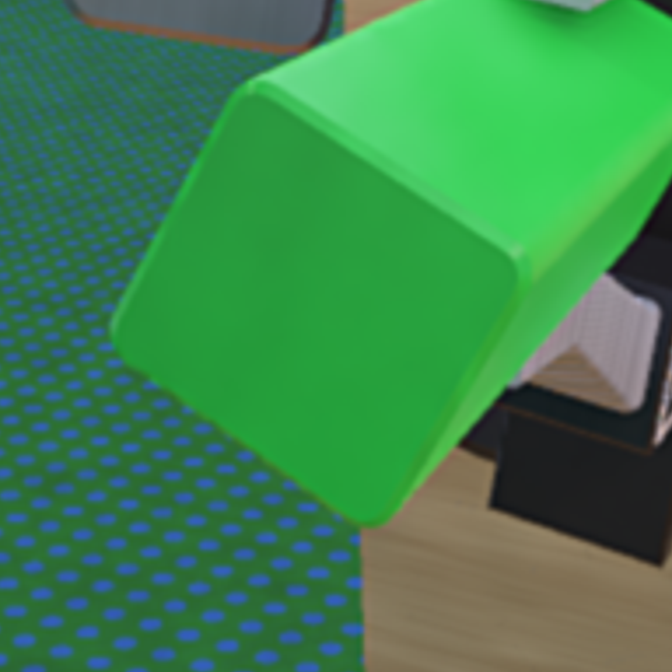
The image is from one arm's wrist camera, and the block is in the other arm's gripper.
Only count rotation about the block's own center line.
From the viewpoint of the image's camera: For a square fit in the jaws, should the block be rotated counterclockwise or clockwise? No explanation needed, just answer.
Counterclockwise

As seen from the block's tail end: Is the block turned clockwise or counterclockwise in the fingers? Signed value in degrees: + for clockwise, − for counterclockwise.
-19

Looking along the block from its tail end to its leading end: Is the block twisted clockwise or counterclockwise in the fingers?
Counterclockwise
